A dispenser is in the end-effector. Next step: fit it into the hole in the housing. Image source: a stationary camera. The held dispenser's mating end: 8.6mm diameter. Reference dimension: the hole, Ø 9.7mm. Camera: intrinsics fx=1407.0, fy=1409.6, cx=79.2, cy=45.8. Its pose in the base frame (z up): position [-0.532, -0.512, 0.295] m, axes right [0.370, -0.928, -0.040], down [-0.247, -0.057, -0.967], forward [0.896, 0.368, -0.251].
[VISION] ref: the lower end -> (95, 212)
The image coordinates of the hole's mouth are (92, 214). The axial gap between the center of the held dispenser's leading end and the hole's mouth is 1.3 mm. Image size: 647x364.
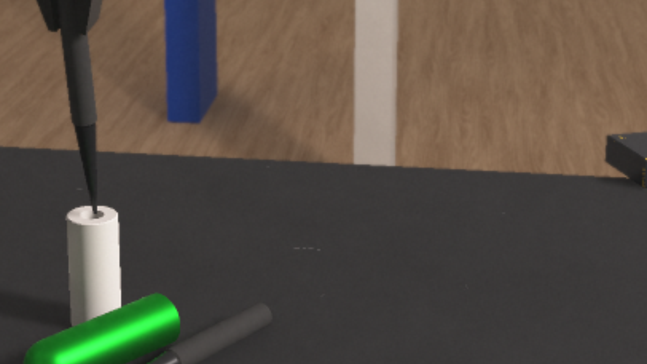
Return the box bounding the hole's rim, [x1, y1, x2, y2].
[79, 210, 104, 219]
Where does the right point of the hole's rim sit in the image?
(104, 214)
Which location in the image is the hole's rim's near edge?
(92, 219)
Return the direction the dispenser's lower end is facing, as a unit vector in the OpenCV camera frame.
[0.11, 0.91, 0.41]
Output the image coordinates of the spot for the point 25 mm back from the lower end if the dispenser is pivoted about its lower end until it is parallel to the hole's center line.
(92, 152)
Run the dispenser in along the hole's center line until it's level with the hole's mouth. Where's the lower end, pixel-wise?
(95, 216)
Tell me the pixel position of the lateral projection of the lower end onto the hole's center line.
(92, 211)
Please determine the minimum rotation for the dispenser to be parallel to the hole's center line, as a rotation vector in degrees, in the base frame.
[0, 10, 0]
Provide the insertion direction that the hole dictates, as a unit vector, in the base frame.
[0.00, 0.00, -1.00]
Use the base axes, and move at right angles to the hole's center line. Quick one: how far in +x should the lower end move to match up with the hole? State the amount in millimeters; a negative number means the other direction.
1
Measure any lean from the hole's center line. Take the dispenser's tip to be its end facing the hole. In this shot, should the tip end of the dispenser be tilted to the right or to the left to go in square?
It should be tilted to the left.
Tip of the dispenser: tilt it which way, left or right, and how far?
4° to the left
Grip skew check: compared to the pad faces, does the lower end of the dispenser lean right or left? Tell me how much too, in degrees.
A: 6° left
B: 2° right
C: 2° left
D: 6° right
B
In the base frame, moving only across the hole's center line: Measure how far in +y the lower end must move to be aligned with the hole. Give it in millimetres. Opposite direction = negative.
2
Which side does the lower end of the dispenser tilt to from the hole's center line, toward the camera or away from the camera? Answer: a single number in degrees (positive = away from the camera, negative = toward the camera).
10
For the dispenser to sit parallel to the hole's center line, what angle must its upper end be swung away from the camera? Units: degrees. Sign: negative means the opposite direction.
10
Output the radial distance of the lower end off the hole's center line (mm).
2
